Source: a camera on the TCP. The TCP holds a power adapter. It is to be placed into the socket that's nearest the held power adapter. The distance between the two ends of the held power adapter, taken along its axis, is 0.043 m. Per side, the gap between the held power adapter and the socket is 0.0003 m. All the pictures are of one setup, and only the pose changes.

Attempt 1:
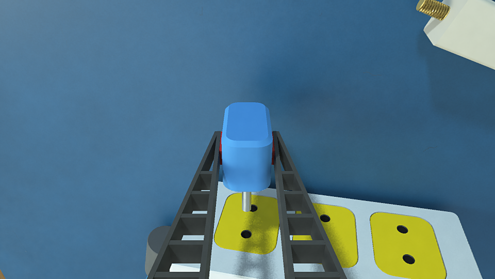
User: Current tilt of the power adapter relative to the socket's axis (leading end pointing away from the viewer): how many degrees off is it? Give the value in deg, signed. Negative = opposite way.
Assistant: -5

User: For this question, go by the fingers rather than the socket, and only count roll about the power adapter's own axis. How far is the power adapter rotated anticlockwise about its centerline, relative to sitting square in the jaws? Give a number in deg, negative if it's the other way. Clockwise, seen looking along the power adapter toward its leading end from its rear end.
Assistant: 0

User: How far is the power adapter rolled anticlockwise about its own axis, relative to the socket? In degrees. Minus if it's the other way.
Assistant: 11

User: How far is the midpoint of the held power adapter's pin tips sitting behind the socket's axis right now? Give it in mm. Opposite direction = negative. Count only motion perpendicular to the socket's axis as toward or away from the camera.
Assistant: -5.8
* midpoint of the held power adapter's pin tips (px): (246, 196)
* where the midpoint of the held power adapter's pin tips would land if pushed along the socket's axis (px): (246, 228)

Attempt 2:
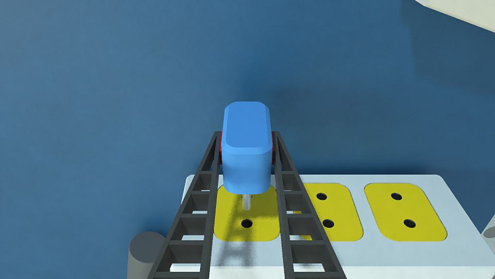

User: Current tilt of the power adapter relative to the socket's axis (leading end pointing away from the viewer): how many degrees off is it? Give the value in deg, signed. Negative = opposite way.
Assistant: 0

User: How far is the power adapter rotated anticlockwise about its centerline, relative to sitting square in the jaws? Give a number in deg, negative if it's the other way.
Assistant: 0

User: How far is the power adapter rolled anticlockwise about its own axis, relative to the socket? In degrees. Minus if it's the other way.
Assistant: 0

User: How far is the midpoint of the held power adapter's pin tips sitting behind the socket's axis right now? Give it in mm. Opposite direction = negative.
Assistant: 0.0
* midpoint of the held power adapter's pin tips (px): (246, 193)
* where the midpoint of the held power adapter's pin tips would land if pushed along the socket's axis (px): (246, 209)

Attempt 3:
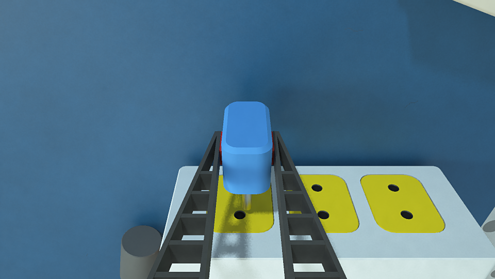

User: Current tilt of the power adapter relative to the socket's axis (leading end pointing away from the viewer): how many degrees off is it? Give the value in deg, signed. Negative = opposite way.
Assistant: 0

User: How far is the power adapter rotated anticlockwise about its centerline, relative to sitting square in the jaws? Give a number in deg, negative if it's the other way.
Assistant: 0

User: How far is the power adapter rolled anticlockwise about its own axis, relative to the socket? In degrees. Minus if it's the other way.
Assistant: 0

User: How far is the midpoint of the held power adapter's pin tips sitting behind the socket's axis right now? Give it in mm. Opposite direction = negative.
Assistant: 0.4
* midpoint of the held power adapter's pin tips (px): (246, 193)
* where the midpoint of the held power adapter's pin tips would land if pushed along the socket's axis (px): (246, 200)

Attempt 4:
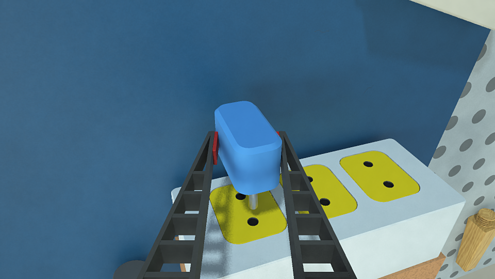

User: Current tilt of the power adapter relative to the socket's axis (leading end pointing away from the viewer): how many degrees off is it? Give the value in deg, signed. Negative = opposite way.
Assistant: 0

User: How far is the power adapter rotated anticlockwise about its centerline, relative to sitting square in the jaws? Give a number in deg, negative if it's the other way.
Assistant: 20

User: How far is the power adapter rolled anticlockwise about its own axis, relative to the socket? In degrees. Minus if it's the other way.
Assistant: 0

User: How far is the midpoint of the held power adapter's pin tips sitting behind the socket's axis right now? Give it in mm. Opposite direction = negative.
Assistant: 0.0
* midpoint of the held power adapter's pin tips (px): (246, 193)
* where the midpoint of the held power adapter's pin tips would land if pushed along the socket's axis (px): (246, 208)

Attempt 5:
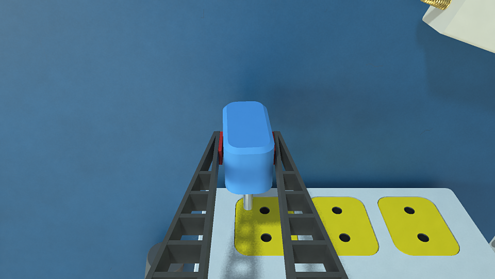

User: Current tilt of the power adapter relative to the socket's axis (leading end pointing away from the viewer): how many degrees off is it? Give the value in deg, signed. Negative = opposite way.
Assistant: 0

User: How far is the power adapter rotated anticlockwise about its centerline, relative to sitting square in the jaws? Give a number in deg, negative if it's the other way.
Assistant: 4

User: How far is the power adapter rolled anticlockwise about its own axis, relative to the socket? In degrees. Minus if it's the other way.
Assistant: 4

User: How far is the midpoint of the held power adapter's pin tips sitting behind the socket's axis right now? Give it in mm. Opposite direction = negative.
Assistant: -0.5
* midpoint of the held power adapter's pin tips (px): (246, 193)
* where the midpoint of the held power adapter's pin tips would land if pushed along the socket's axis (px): (246, 223)
